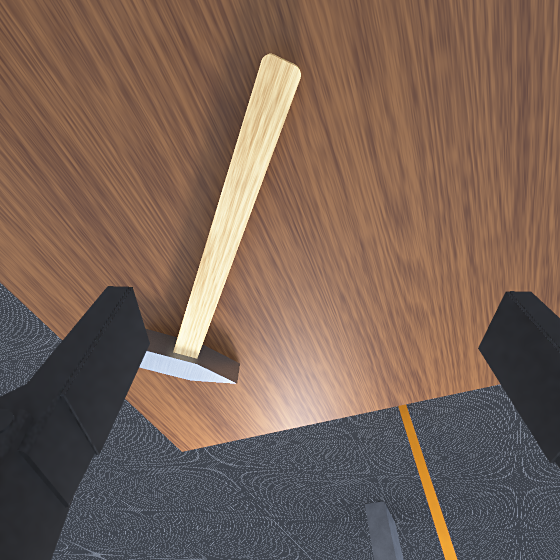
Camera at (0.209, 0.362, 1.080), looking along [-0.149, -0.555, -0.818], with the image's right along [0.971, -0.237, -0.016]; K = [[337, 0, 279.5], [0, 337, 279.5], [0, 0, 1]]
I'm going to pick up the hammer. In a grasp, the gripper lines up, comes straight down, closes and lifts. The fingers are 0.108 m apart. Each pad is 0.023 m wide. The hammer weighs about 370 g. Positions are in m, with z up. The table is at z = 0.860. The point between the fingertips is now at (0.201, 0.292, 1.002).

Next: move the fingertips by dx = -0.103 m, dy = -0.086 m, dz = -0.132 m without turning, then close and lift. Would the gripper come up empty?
No

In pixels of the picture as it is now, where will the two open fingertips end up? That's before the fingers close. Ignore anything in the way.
(132, 307) and (264, 309)

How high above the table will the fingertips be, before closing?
0.009 m

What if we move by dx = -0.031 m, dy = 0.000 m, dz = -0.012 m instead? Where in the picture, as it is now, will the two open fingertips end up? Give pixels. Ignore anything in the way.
(74, 309) and (379, 313)
